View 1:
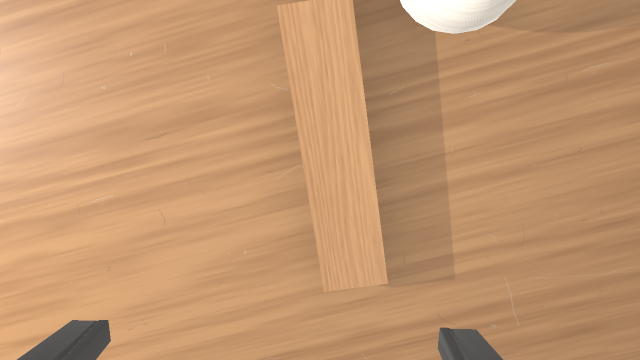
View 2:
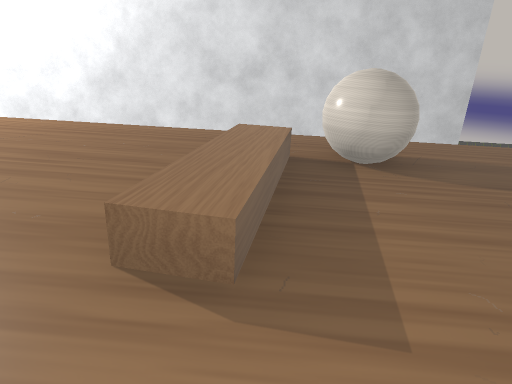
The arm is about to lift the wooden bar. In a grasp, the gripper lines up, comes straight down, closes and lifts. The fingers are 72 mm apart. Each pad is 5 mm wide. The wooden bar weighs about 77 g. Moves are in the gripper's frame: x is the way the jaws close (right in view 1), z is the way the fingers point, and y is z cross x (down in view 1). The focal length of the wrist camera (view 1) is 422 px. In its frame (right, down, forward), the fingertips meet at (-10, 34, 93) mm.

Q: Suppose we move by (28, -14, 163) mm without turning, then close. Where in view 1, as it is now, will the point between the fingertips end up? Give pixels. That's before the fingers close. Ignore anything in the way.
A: (354, 146)

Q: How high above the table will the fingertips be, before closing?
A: 5 mm

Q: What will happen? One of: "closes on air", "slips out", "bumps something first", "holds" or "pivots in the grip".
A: holds
